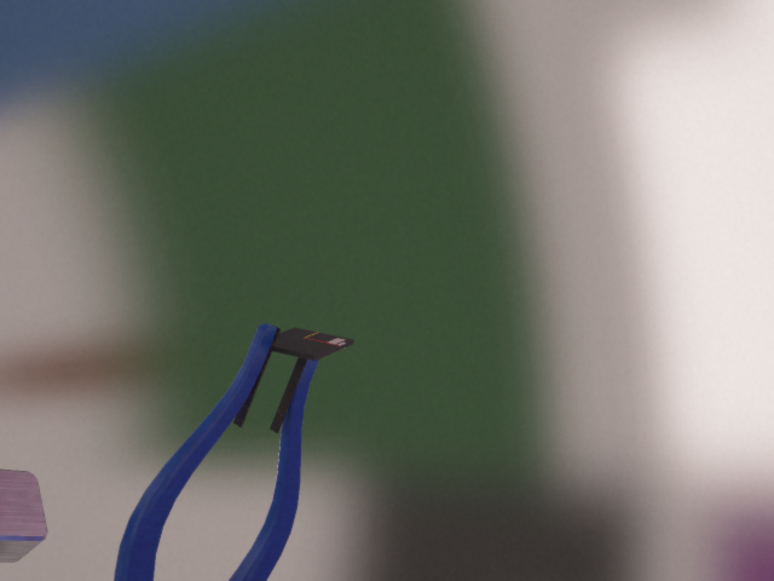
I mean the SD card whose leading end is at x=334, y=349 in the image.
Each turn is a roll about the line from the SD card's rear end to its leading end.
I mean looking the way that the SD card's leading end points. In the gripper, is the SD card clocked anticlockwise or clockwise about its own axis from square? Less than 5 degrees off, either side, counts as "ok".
clockwise
